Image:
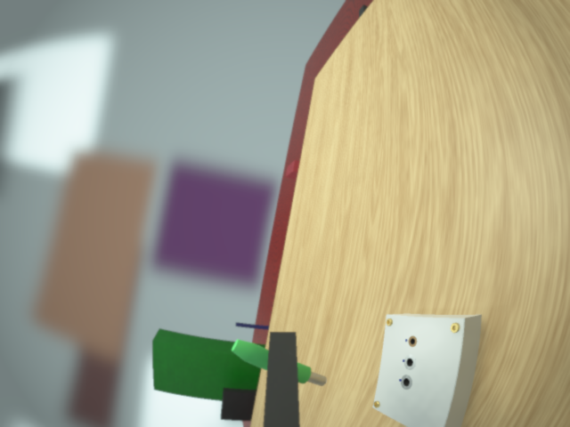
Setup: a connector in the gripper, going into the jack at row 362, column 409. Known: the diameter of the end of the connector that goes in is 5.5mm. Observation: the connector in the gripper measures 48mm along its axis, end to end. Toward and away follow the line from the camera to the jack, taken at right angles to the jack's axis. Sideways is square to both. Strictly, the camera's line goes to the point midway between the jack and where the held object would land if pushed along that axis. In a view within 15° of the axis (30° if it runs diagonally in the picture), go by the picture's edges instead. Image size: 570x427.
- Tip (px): [324, 381]
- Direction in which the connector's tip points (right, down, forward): [0.85, 0.52, 0.09]
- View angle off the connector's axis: 58°
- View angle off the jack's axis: 43°
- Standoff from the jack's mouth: 67 mm
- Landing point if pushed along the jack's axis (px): [416, 365]
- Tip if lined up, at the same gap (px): [319, 375]
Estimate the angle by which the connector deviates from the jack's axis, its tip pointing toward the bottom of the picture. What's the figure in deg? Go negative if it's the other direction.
20
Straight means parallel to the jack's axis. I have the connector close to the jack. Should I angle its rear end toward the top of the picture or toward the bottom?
Bottom
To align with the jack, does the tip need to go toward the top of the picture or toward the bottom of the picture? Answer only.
Up
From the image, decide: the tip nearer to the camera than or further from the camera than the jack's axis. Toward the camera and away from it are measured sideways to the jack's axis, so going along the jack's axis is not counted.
Nearer
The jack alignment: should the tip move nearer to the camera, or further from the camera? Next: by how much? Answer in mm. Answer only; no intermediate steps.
Further, 5 mm
